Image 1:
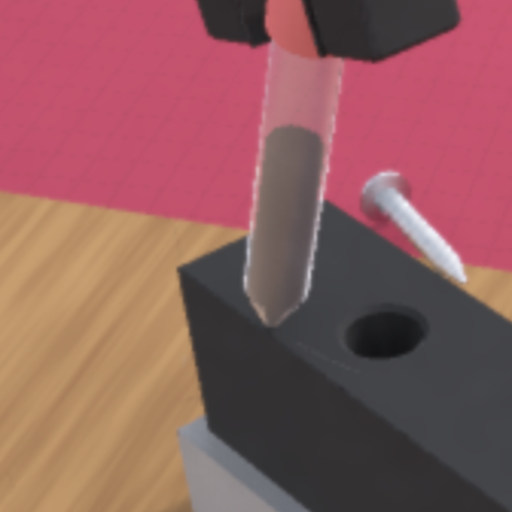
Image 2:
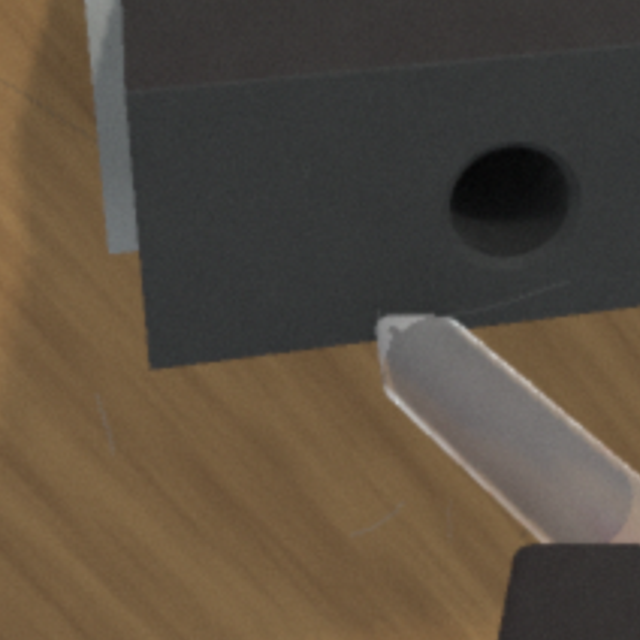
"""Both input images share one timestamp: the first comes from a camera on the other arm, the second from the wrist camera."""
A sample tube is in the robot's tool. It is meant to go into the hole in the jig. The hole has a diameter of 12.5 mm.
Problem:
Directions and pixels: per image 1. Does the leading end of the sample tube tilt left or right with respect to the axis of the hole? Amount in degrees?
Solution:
left, 10 deg
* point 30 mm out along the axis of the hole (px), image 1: [365, 169]
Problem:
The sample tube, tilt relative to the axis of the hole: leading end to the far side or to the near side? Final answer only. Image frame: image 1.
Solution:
far side
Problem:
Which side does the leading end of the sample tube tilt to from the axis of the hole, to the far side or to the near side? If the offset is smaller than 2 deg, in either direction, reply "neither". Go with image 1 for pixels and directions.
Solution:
far side
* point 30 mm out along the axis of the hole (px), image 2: [573, 348]
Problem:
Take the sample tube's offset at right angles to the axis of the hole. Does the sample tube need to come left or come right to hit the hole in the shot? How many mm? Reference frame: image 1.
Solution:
Right, 17.0 mm
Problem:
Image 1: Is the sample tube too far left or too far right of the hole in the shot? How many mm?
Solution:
Left, 17.0 mm
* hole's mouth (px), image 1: [383, 330]
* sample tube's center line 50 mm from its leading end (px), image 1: [301, 98]
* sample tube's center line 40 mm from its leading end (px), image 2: [591, 509]
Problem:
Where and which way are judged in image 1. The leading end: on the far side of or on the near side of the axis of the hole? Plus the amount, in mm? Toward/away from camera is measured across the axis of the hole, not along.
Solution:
far side, 4.9 mm
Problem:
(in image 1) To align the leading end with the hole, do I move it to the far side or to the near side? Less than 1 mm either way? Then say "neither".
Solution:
near side
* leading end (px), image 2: [386, 326]
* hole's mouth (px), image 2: [511, 206]
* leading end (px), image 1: [271, 321]
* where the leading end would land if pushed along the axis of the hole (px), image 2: [386, 324]
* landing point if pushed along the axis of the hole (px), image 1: [272, 324]
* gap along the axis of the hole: 0.5 mm
